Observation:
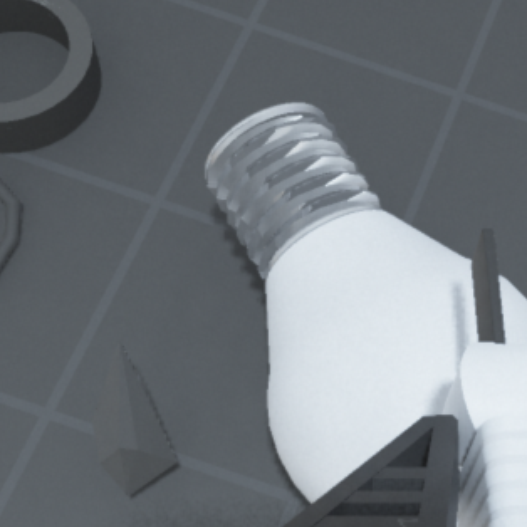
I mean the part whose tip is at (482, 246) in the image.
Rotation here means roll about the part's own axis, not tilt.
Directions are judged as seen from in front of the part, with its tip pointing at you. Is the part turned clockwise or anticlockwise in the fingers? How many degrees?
anticlockwise, 12°
